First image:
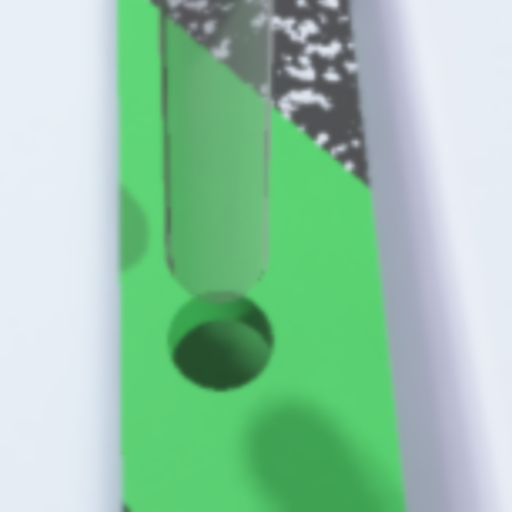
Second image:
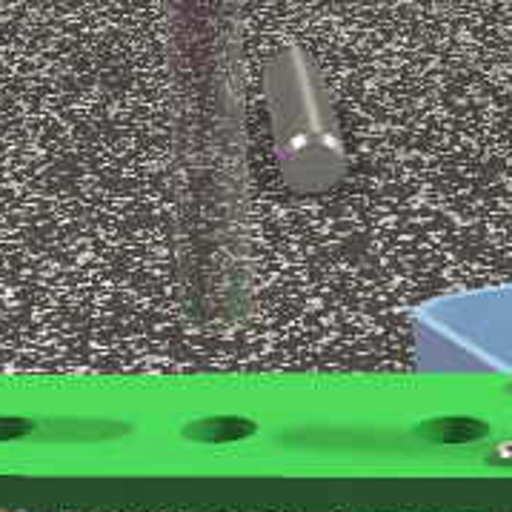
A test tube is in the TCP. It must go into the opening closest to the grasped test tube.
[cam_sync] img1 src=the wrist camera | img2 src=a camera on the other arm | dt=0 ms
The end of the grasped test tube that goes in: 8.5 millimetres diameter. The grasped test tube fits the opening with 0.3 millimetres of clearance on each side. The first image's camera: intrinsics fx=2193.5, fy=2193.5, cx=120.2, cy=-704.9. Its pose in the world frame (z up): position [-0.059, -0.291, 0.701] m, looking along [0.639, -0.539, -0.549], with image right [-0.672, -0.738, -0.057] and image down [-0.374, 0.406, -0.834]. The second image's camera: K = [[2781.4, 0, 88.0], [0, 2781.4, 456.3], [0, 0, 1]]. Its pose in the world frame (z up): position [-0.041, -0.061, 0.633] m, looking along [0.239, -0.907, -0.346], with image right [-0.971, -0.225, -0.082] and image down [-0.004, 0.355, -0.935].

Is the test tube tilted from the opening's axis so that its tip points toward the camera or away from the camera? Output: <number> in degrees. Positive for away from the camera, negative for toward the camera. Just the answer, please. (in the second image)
-1.2
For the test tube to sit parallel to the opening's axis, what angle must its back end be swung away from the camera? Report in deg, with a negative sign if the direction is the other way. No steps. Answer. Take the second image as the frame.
-1.2
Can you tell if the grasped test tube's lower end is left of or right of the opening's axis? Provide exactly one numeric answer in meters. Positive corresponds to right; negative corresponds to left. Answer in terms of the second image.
0.001
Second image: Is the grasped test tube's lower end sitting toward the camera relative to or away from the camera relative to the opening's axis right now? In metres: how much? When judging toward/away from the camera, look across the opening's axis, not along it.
Toward, 0.001 m
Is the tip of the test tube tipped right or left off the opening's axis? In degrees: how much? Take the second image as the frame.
Left, 1.3°
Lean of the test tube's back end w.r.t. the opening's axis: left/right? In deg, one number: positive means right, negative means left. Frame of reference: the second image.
1.3
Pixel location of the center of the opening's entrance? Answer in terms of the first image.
(220, 339)
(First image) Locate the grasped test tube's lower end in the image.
(216, 258)
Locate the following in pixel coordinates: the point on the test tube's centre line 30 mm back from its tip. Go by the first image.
(215, 20)
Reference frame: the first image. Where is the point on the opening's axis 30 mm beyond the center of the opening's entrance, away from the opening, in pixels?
(208, 121)
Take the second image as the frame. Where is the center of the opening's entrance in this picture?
(219, 429)
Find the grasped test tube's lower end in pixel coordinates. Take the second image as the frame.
(217, 323)
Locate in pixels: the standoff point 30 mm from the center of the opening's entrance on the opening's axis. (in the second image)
(202, 183)
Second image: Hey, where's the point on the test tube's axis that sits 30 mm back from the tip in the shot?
(206, 67)
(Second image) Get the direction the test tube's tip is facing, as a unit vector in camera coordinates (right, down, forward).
[0.06, 0.94, 0.33]
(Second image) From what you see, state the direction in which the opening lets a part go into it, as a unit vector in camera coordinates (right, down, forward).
[0.08, 0.93, 0.35]
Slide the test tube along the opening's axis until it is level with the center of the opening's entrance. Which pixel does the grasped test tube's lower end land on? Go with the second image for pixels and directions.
(225, 431)
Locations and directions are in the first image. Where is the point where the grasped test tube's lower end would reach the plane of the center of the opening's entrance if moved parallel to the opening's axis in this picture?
(221, 350)
